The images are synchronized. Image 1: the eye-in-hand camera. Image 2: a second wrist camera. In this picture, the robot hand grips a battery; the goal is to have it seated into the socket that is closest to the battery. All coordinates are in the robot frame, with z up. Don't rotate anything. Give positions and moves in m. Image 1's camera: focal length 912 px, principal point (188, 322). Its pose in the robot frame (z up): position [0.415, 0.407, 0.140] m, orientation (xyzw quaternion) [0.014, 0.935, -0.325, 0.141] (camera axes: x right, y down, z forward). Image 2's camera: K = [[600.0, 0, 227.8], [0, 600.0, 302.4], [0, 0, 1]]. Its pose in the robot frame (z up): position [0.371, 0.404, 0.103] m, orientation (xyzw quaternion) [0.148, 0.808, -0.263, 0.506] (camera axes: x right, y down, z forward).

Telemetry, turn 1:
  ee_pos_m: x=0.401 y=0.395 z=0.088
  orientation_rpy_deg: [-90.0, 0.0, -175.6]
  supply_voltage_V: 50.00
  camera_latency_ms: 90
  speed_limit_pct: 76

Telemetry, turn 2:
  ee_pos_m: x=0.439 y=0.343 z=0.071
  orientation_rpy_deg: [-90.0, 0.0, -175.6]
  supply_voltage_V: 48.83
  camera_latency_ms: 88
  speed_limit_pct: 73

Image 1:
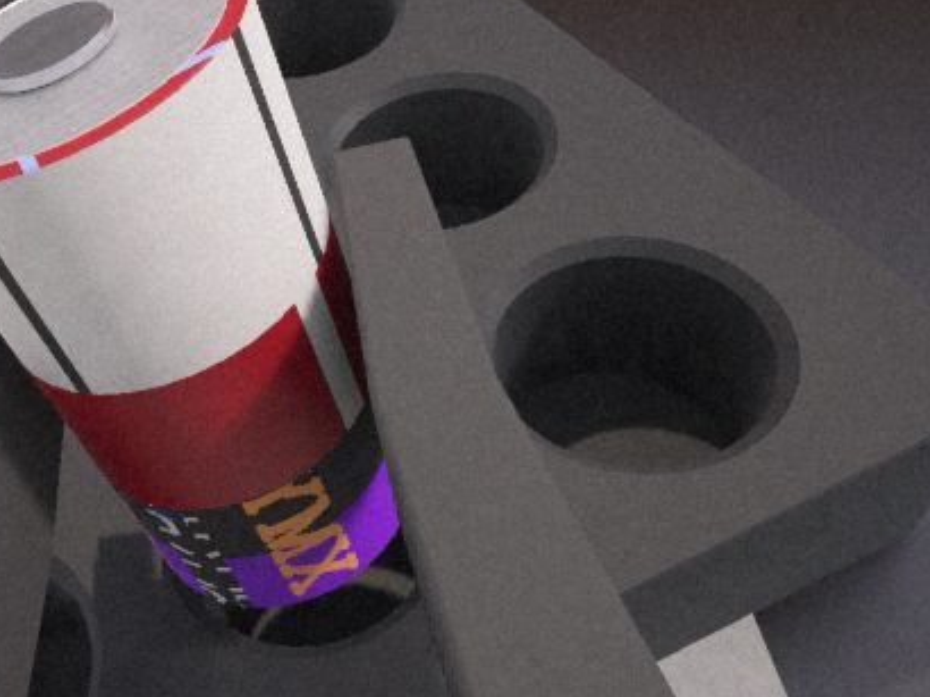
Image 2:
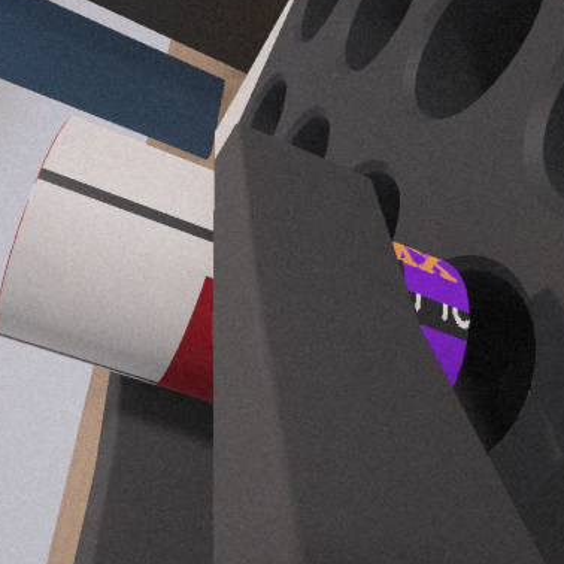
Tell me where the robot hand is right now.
x=0.439 y=0.343 z=0.071

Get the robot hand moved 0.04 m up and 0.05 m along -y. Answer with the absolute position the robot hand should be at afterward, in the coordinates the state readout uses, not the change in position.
x=0.439 y=0.293 z=0.111

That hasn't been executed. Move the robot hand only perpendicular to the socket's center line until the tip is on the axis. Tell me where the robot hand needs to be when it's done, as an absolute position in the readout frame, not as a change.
x=0.438 y=0.343 z=0.071

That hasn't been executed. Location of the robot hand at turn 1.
x=0.401 y=0.395 z=0.088
